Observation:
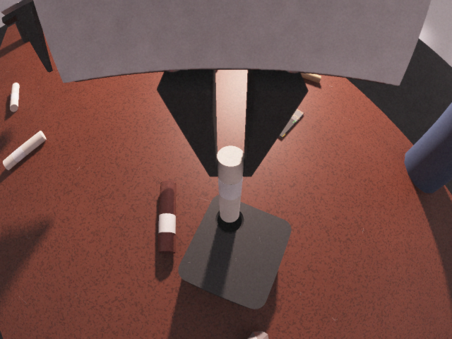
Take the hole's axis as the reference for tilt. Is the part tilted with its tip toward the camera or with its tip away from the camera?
It's tilted 7° with its tip toward the camera.

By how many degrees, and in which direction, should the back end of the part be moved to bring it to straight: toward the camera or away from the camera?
7°, toward the camera

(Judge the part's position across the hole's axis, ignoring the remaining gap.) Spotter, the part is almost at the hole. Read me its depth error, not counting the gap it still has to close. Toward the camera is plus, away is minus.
-2.8 mm

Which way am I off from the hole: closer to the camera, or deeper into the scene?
Deeper into the scene.

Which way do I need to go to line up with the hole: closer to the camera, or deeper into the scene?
Closer to the camera.

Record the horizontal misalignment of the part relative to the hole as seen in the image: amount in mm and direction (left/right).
1.1 mm left

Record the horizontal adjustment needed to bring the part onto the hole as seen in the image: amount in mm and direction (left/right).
1.1 mm right

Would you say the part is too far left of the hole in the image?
Yes

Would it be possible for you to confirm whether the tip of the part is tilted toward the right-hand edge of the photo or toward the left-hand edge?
It is tilted toward the right-hand edge.
